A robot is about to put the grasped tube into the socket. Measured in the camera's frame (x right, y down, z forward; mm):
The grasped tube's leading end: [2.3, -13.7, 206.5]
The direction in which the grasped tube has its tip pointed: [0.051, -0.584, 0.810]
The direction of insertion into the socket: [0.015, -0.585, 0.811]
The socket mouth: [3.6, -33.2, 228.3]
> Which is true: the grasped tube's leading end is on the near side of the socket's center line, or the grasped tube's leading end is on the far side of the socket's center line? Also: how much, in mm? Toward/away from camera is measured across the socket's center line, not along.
far side, 3 mm

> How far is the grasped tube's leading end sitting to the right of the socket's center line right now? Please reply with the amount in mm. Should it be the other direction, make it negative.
-1

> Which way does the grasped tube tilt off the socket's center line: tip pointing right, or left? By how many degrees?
right, 2°
